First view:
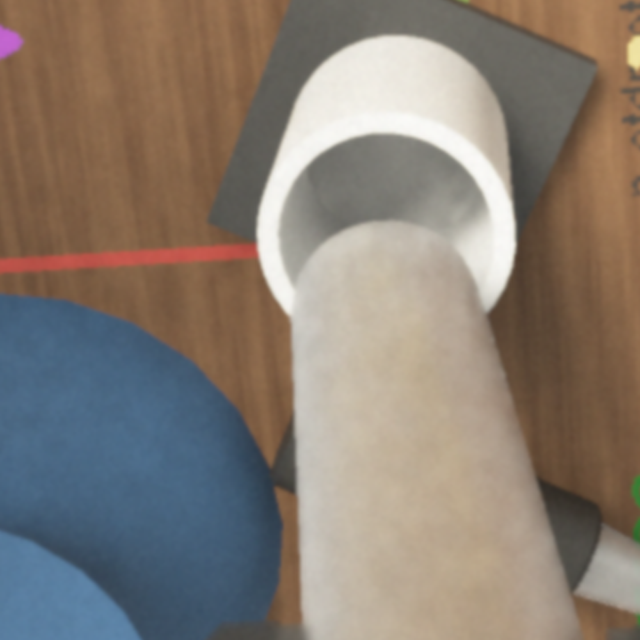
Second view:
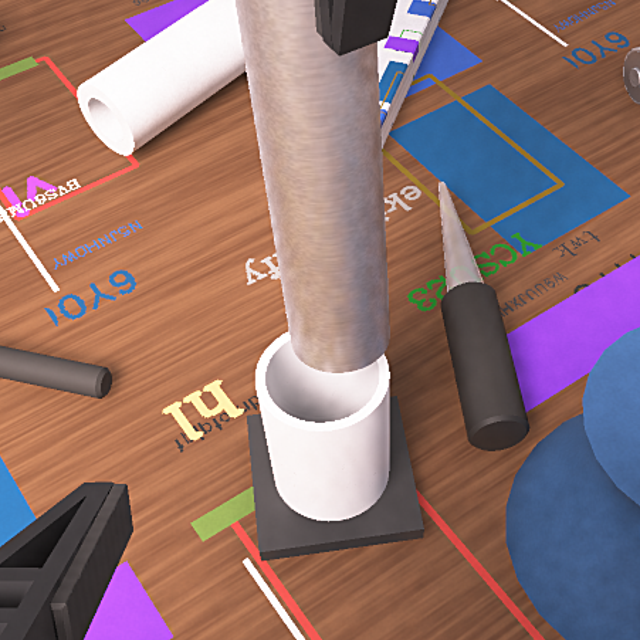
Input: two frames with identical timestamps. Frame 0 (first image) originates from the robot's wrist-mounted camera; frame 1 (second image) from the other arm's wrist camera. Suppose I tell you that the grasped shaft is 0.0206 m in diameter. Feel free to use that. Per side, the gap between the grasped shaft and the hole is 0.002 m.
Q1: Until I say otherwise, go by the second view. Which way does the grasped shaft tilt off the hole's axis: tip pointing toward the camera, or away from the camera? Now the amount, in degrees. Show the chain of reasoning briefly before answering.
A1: Tip at (340, 336)
50 mm back along its center line: (318, 121)
If it were straight, that would be at (327, 139)
The difference has a component of 20.0 px away from the camera
At about 4.03 px/mm, that's 20.0 / 4.03 = 5.0 mm
Its back end leans asin(5.0 / 50) = 6° that way, so its tip points toward the camera
=> Toward, 6 deg
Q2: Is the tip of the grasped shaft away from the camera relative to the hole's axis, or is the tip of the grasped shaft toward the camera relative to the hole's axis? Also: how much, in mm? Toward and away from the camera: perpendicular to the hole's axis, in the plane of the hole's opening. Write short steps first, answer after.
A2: The second view: tip at (340, 336), hole at (322, 375)
The first view: tip at (386, 311), hole at (386, 239)
Let g be the gap along the axis, d the offset away from the second view's camera, and s the offset to the right in the second view
s ≈ 4.5 mm
In the second view it looks 7.6 mm out along the axis: 0.6 g + 0.8 d - 0.02 s = 7.6
In the first view it looks 1.0 mm across the axis (right is positive): 0.95 d - 0.32 s = 1.0
Solving: g = 9.4 mm, d = 2.6 mm
=> Away, 2.6 mm
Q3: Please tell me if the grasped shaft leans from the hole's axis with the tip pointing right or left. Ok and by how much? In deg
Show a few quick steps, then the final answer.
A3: Tip at (340, 336)
50 mm back along its center line: (318, 121)
If it were straight, that would be at (327, 139)
The difference has a component of 7.5 px left
At about 6.15 px/mm, that's 7.5 / 6.15 = 1.2 mm
Its back end leans asin(1.2 / 50) = 1° that way, so its tip points right
=> Right, 1 deg
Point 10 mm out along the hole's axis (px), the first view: (382, 268)
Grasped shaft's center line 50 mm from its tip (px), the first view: (422, 529)
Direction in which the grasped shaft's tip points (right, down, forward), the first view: [-0.09, -0.47, 0.88]
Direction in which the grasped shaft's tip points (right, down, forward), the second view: [0.04, 0.63, 0.78]
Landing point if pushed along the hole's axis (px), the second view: (342, 363)
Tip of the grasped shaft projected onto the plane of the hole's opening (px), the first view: (389, 283)
